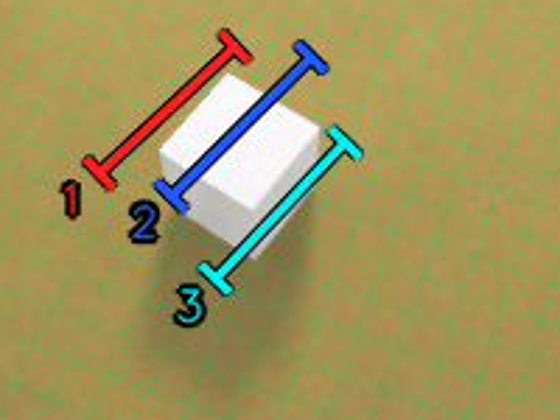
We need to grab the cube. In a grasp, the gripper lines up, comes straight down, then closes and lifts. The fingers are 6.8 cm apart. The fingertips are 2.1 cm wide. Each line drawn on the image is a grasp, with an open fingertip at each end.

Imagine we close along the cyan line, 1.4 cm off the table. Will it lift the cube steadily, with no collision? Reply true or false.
true
